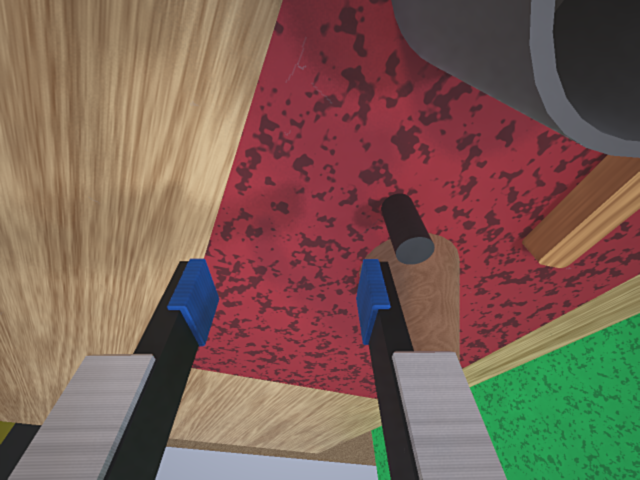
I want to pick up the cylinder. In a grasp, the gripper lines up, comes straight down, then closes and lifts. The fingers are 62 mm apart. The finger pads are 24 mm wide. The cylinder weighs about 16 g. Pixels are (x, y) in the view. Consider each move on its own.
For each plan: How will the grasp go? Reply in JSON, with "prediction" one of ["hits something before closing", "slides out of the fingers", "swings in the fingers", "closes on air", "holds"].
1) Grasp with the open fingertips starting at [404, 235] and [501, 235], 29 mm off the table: {"prediction": "hits something before closing"}
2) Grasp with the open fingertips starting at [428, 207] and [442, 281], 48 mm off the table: {"prediction": "closes on air"}
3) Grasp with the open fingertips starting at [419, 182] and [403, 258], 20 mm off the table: {"prediction": "hits something before closing"}
